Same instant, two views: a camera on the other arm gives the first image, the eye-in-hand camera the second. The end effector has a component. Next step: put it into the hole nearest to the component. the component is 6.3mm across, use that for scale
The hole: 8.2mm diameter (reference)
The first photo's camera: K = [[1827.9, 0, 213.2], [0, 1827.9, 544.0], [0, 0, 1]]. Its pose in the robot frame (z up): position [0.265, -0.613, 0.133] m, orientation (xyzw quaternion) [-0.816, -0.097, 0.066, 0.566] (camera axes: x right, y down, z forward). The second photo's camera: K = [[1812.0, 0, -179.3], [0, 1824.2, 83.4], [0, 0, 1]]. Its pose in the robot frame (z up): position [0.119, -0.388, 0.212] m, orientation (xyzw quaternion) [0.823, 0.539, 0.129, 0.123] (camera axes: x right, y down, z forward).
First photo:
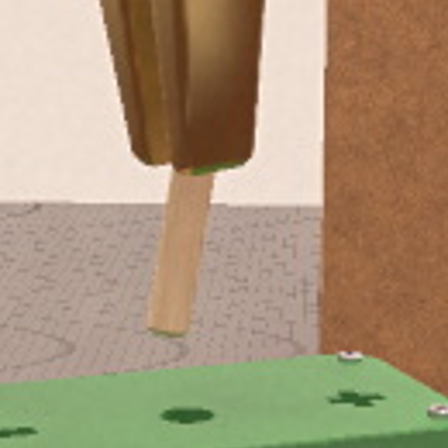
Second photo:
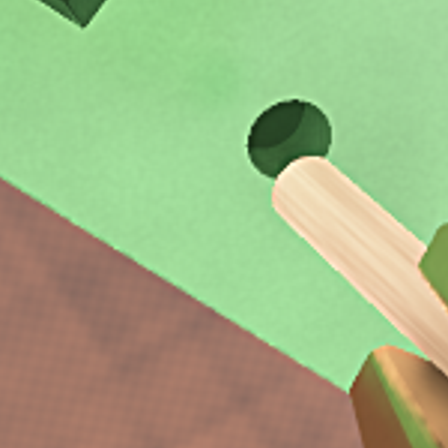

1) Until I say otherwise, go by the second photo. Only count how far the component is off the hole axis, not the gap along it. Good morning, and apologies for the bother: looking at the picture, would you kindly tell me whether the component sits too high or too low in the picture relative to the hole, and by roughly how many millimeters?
Too high, by 1 mm
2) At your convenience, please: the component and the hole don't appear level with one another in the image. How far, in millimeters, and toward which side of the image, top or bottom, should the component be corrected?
Toward the bottom, 1 mm
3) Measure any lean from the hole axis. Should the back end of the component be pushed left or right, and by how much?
Left, 11°
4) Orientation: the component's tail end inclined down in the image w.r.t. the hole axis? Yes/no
yes
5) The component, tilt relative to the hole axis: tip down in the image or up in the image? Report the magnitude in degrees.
4 degrees up
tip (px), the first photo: (166, 334)
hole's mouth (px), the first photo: (187, 415)
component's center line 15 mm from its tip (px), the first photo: (183, 231)
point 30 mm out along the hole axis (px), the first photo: (186, 213)
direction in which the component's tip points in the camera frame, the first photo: [-0.17, 0.95, 0.25]
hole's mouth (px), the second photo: (289, 140)
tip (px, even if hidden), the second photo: (299, 183)
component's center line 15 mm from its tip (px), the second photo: (390, 267)
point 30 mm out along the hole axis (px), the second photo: (411, 281)
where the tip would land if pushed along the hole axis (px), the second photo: (255, 130)
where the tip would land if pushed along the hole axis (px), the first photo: (167, 419)
